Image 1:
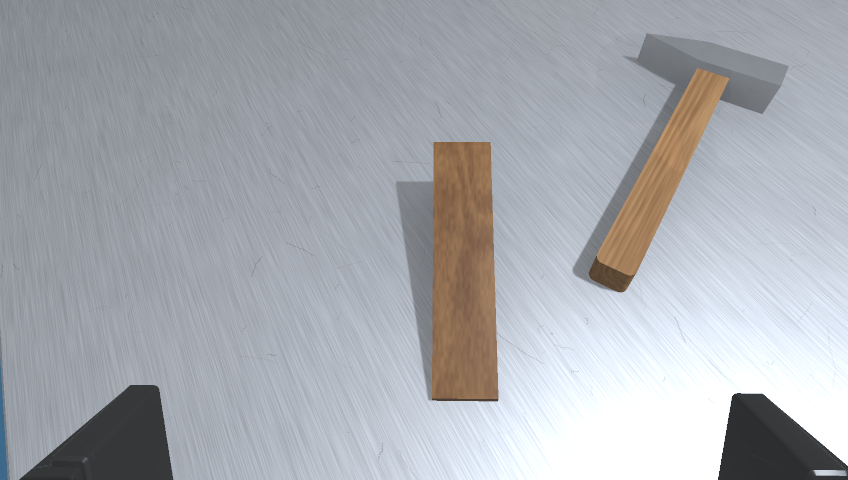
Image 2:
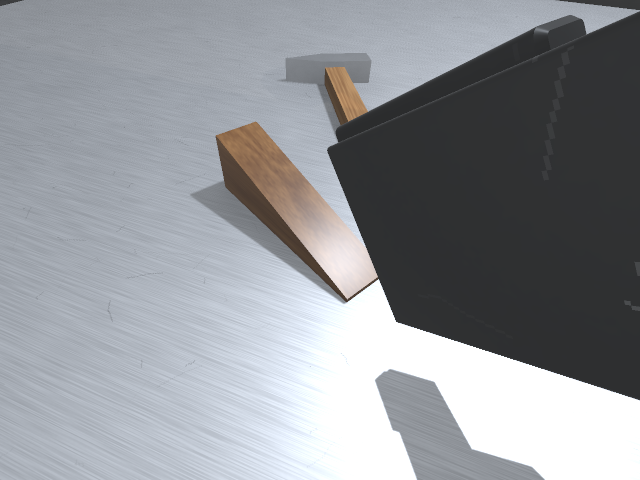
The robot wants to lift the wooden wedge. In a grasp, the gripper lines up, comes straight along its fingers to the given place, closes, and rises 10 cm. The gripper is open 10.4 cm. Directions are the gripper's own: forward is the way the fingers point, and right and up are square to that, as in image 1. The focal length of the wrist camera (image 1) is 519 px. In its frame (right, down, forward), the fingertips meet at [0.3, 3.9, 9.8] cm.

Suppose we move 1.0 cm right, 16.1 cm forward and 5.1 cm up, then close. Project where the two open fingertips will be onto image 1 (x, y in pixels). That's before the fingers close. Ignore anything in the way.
[349, 125] and [575, 124]

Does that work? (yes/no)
no

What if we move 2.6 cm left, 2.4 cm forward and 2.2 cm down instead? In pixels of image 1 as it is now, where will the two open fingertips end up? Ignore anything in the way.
[129, 452] and [548, 459]
